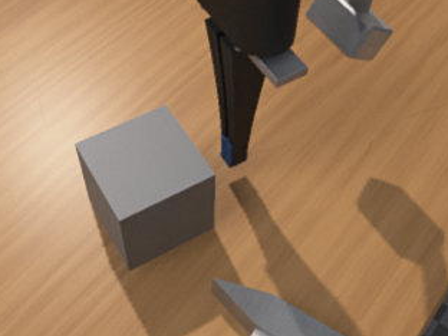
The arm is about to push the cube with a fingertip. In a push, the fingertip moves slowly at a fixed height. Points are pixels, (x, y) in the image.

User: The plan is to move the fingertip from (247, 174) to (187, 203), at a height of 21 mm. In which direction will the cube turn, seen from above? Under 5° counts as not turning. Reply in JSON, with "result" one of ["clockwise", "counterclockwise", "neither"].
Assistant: {"result": "clockwise"}
